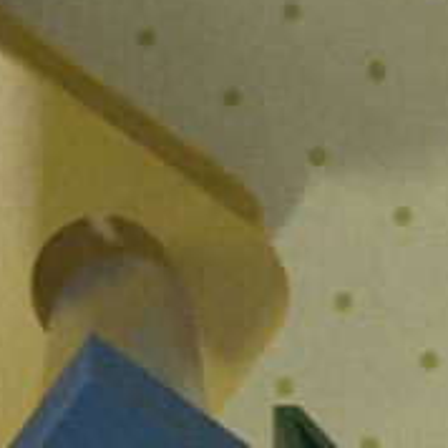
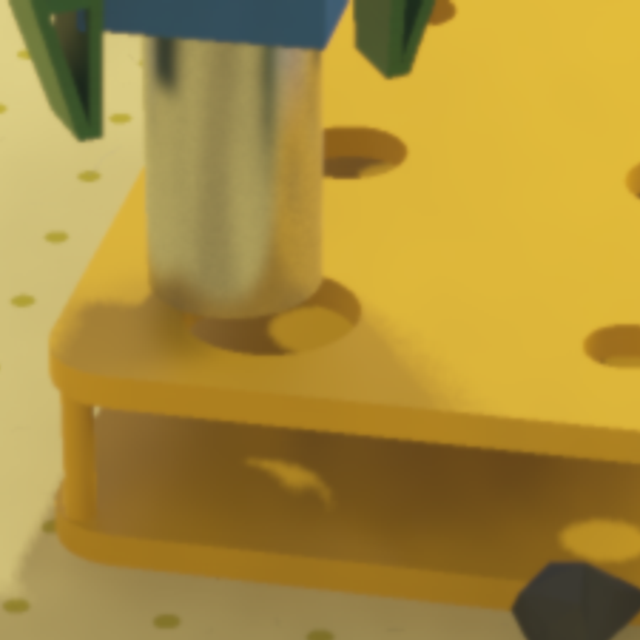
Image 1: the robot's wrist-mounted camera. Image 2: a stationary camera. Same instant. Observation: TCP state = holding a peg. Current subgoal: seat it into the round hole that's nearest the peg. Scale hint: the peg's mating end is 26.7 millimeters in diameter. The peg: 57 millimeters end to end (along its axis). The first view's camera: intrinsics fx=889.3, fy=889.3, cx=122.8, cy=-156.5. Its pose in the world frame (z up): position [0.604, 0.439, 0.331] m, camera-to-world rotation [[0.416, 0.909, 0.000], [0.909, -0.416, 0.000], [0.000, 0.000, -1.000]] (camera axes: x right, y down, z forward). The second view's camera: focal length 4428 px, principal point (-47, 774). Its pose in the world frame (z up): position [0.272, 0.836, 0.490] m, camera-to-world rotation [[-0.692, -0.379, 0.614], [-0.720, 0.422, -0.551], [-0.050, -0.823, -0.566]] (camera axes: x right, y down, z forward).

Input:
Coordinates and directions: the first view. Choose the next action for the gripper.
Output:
Shift the peg 0.4 cm left and 0.5 cm towards the camera. Then guide it straight in.
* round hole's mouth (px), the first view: (102, 287)
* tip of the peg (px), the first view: (123, 328)
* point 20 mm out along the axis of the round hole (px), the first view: (100, 348)
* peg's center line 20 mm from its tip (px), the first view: (123, 395)
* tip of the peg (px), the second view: (235, 275)
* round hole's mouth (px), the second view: (271, 311)
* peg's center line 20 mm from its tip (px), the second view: (233, 157)
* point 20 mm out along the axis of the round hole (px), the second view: (270, 193)
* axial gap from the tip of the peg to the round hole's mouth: 0.4 cm
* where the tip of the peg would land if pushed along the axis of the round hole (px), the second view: (235, 301)
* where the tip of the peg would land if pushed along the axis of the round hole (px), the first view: (123, 315)
